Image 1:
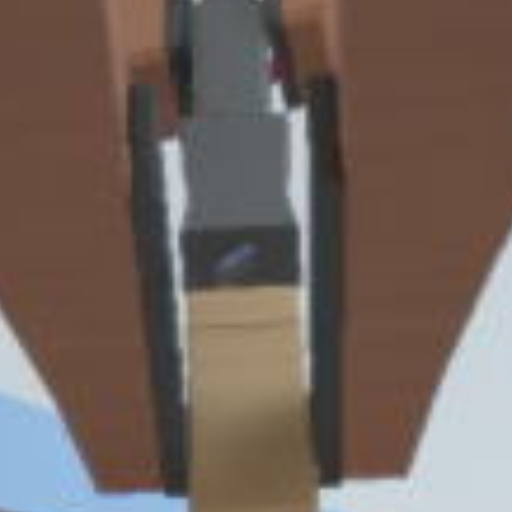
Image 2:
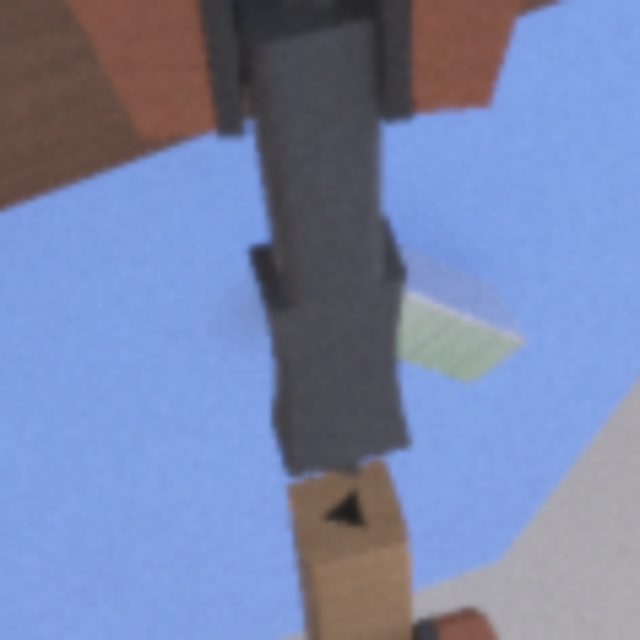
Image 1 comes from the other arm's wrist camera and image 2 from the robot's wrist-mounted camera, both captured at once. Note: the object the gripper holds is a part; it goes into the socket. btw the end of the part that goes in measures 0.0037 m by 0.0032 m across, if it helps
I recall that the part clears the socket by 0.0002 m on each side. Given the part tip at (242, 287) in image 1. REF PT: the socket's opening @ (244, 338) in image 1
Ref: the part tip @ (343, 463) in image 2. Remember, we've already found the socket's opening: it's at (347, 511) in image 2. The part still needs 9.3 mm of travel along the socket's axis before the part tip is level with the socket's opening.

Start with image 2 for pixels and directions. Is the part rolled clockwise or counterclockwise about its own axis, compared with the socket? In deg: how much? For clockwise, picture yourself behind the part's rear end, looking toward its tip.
Can't tell exactly from this view: probably between 17° clockwise and 10° counterclockwise. I'd look again from closer, or from another side.
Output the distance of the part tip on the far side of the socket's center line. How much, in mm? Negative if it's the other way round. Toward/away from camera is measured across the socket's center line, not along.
-0.2
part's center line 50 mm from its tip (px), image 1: (231, 76)
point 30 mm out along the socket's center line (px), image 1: (237, 191)
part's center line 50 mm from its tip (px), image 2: (313, 104)
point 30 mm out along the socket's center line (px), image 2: (332, 336)
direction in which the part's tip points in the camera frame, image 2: [0.05, 0.39, 0.92]
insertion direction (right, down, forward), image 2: [0.05, 0.38, 0.92]
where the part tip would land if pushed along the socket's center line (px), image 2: (348, 513)
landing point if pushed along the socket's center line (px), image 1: (244, 336)
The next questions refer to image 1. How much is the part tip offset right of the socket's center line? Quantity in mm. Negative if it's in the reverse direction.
0.0
